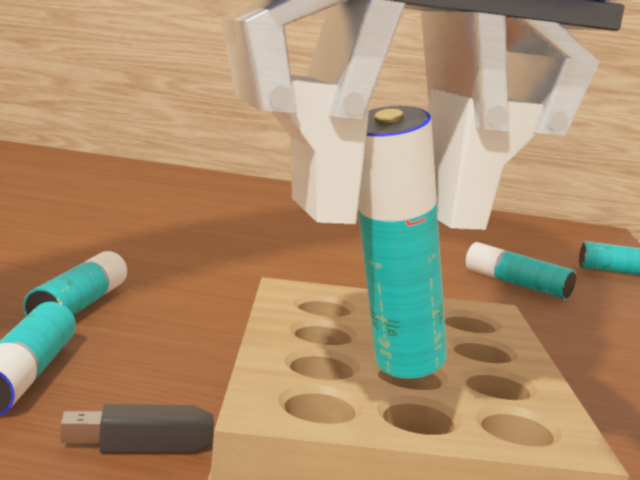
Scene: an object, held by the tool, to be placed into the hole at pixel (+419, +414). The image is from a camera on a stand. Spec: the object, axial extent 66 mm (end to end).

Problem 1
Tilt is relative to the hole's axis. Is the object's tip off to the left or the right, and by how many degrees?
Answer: The right, 11°

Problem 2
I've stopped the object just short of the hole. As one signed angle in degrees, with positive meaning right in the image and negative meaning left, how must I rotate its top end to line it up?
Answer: 11°

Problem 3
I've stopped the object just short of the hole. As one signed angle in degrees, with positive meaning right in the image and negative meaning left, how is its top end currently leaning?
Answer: -11°

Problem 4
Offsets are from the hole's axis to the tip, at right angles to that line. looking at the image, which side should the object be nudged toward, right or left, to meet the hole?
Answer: right

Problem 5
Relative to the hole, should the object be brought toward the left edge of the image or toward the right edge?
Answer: It should be brought toward the right edge.

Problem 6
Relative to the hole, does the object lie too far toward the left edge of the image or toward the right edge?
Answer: It lies too far toward the left edge.

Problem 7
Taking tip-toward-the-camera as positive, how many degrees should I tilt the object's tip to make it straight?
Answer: 17 degrees

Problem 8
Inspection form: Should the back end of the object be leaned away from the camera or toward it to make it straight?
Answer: The back end should be leaned 17° away from the camera.

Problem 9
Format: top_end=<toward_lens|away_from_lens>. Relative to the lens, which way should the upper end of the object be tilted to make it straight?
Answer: top_end=away_from_lens

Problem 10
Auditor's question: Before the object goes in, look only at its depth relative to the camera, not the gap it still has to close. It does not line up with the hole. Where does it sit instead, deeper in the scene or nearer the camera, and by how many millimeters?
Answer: Nearer the camera, 9 mm

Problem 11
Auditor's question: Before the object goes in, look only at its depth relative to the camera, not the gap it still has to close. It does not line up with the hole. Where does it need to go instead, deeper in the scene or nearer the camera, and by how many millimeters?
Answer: Deeper in the scene, 9 mm

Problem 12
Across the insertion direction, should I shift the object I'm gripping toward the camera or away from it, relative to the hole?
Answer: I should shift it away from the camera.
